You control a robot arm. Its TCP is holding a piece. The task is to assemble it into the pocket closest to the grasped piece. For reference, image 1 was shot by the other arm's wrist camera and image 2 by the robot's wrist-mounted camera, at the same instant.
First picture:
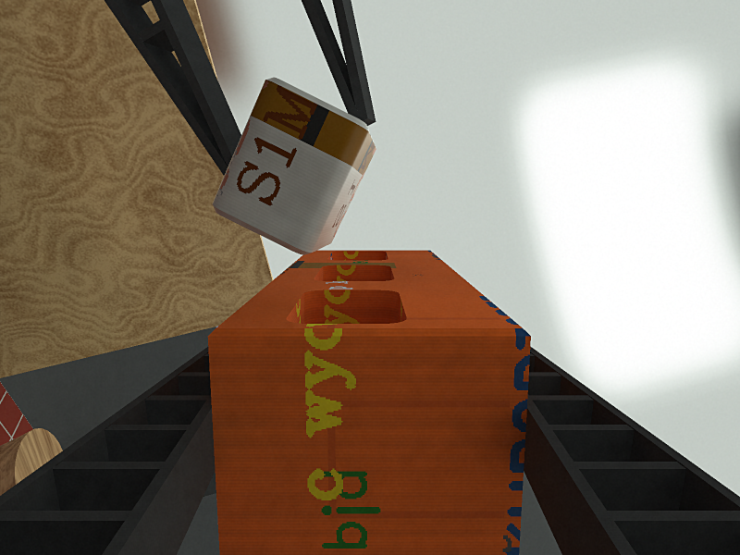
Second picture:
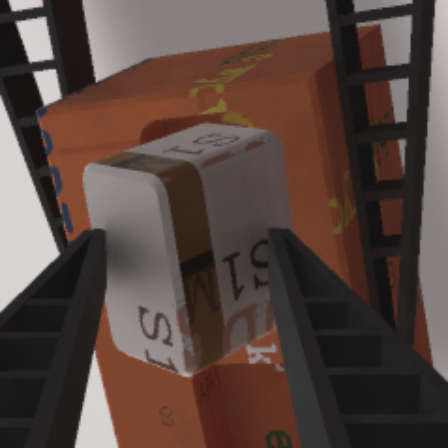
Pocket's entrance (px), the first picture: (349, 304)
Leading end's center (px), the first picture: (277, 230)
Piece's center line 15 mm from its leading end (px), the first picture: (311, 154)
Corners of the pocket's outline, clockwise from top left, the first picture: (305, 290), (398, 290), (408, 323), (282, 323)
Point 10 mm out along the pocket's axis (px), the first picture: (348, 252)
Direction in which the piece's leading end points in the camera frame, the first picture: [-0.44, 0.88, 0.16]
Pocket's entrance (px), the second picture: (210, 207)
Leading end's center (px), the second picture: (253, 218)
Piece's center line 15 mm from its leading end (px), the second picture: (176, 252)
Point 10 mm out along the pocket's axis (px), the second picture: (187, 228)
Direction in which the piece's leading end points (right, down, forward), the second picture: [0.72, -0.30, 0.62]
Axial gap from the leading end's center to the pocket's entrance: 14.3 mm
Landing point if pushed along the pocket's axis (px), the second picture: (282, 188)
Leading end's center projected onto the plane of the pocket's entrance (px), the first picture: (279, 306)

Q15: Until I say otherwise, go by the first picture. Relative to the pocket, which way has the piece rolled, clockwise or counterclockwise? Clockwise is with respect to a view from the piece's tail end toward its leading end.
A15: Clockwise

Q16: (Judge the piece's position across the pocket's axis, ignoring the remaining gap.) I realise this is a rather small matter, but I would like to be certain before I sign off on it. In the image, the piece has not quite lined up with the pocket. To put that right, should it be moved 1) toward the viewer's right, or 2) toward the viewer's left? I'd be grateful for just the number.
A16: 1

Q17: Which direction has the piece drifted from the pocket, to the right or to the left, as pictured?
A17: It has drifted to the left.

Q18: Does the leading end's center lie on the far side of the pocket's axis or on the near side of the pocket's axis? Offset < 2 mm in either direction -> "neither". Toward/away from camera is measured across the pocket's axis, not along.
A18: neither

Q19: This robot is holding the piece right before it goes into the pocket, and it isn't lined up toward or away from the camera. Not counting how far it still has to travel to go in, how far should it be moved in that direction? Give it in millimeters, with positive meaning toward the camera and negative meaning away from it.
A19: -0.7 mm

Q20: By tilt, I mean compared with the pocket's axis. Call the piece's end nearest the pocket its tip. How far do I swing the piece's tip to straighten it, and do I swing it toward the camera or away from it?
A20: 4°, toward the camera

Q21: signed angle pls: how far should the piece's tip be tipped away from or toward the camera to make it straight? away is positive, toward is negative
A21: -4°

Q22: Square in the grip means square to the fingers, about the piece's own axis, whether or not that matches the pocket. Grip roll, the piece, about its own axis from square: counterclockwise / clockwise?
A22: Counterclockwise

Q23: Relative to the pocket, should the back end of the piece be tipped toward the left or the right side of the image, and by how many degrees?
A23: Toward the left side, 26 degrees

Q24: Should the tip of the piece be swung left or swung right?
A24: It should be swung right.
